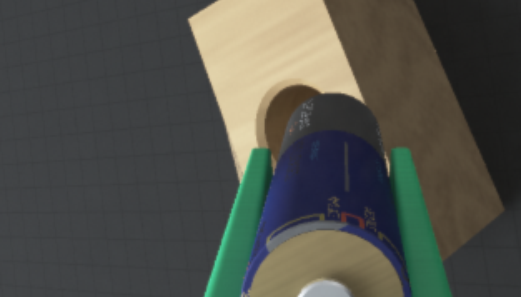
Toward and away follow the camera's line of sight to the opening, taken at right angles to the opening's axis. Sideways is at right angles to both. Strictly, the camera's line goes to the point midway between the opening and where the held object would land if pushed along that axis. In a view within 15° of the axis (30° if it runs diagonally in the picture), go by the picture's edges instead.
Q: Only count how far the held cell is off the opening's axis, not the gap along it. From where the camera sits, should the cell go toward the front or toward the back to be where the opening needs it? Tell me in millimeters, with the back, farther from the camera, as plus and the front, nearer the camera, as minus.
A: +19 mm

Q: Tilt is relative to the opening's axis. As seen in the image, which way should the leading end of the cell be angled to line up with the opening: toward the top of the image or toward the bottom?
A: bottom

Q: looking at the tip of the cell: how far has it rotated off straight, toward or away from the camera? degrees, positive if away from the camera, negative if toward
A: +28.4°

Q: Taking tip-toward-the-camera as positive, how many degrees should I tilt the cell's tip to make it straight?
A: 28.4 degrees

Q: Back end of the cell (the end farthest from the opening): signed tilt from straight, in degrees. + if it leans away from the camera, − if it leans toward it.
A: -28.4°
